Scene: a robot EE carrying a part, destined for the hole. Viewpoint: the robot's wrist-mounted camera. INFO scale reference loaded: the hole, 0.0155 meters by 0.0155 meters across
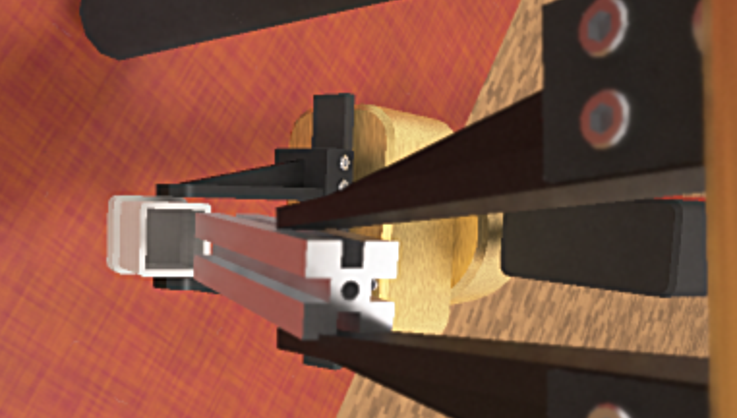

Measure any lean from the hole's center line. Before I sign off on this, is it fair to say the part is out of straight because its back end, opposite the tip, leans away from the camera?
No
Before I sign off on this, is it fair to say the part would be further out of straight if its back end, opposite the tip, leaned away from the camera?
No
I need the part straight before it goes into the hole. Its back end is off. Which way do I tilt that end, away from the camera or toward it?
Away from the camera.
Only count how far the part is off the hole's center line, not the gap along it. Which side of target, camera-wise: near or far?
Far.
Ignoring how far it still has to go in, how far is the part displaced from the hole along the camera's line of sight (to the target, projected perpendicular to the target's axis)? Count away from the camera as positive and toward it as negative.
+5 mm
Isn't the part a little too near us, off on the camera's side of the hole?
No
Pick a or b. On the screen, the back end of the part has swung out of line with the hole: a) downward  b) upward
a
